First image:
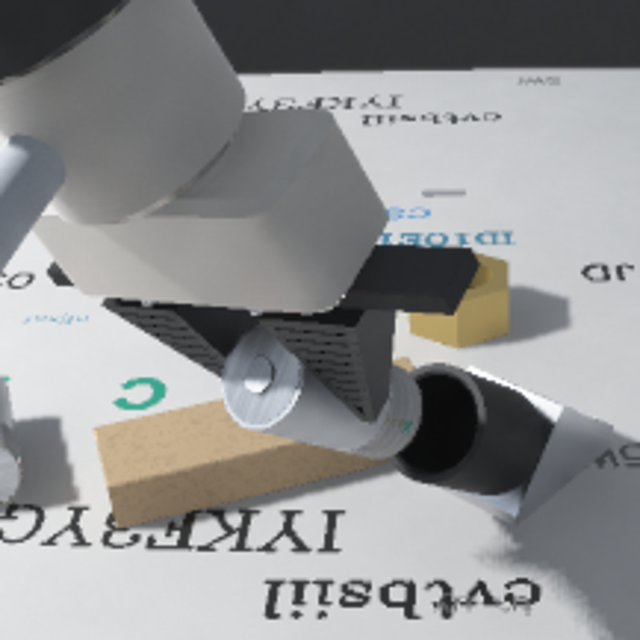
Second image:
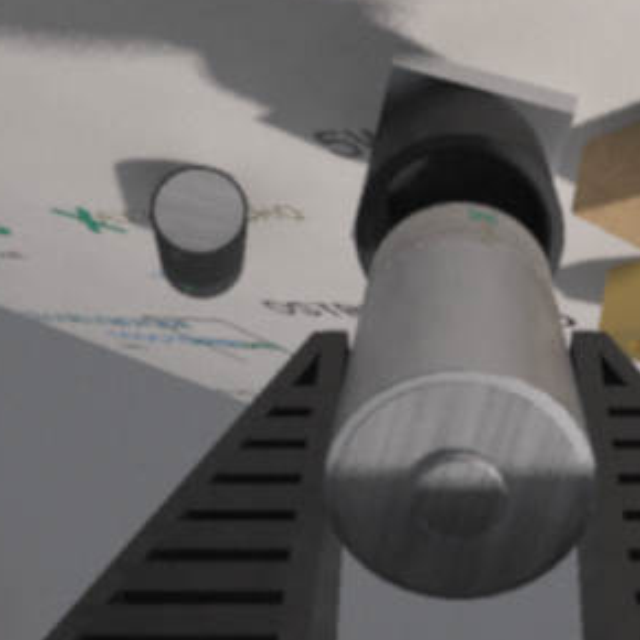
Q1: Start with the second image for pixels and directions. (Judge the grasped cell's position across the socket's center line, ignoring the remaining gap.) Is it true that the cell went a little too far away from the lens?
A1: No
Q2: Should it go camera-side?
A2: No.
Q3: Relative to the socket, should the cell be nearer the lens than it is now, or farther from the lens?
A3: Farther
